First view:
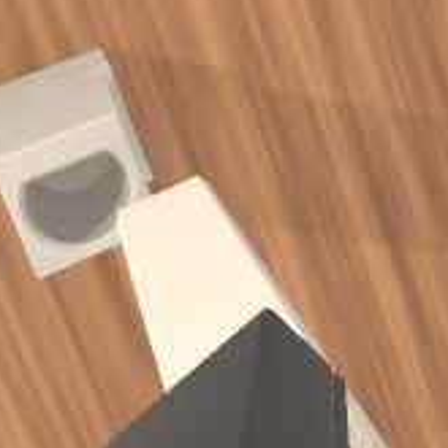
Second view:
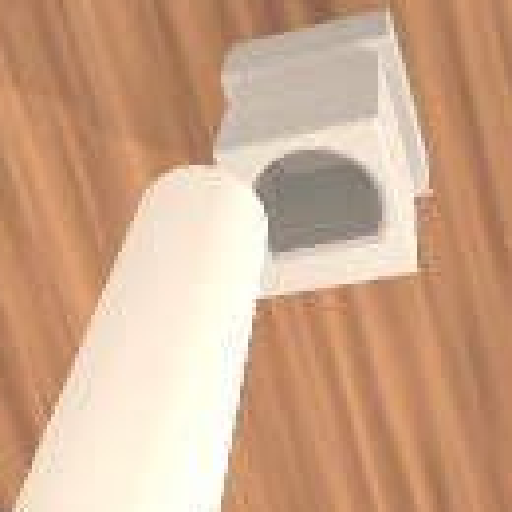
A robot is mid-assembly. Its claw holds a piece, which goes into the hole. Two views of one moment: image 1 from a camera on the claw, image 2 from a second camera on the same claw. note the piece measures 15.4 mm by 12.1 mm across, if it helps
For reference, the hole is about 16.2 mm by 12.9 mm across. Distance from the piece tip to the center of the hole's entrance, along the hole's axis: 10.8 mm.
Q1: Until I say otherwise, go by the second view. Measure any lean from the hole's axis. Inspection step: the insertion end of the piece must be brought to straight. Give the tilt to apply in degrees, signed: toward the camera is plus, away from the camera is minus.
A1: -2°
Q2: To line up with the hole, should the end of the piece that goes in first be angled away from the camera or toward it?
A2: away
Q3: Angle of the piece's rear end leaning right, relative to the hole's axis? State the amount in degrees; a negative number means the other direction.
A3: 1
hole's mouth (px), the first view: (78, 196)
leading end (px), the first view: (169, 218)
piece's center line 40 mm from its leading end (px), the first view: (220, 326)
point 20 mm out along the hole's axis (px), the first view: (88, 240)
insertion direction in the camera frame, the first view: [-0.30, -0.12, 0.95]
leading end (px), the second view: (201, 226)
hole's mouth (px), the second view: (313, 212)
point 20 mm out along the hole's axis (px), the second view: (304, 284)
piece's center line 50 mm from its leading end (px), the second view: (124, 490)
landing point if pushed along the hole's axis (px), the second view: (213, 191)
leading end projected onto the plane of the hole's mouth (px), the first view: (159, 196)
